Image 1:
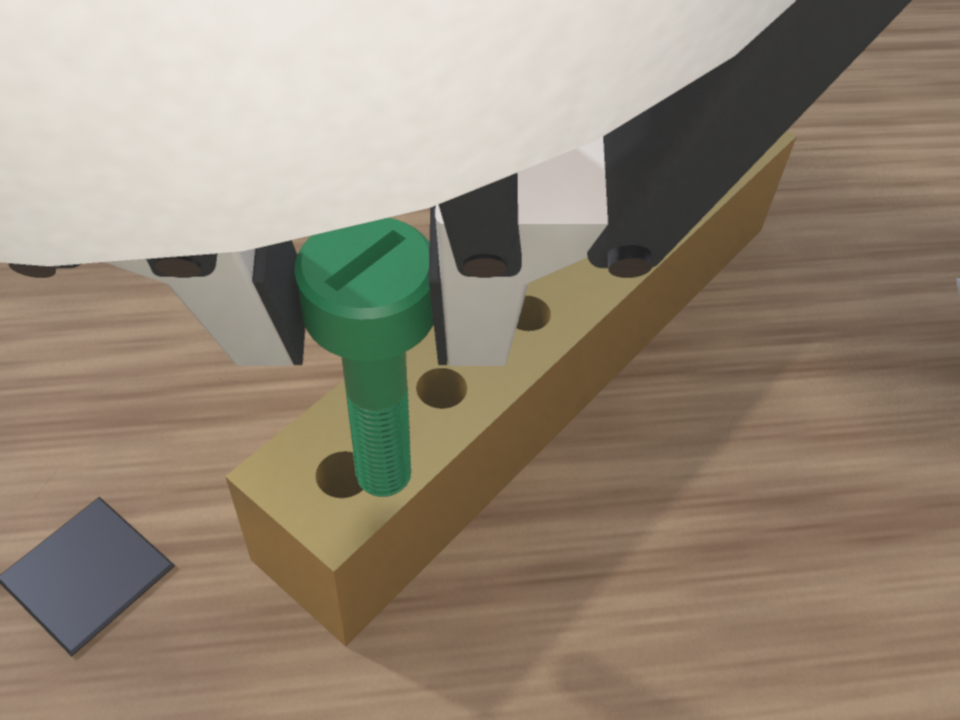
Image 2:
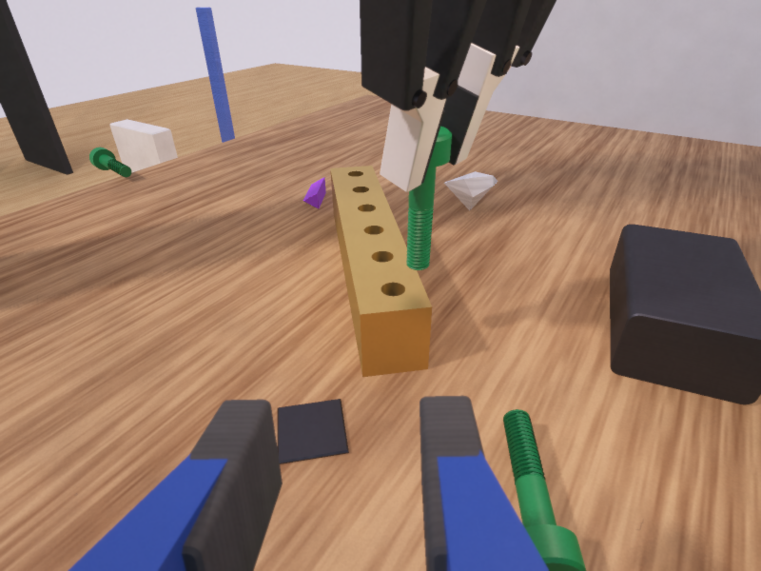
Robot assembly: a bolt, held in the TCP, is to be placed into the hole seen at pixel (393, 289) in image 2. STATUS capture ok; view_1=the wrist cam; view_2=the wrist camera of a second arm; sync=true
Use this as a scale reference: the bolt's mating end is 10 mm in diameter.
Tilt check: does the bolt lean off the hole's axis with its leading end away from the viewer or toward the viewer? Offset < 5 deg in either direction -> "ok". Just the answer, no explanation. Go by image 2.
ok
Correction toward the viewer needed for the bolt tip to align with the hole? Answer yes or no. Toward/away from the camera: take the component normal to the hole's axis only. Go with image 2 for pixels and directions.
Yes
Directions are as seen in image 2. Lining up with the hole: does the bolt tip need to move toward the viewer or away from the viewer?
Toward
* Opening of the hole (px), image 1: (343, 474)
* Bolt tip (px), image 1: (383, 474)
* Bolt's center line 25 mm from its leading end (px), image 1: (377, 392)
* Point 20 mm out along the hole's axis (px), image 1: (335, 413)
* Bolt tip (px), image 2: (417, 264)
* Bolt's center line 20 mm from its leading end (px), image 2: (420, 221)
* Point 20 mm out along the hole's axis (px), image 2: (393, 248)
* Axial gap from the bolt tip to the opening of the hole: 1.08 cm
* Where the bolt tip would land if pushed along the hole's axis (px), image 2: (417, 285)
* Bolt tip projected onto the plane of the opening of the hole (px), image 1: (385, 504)
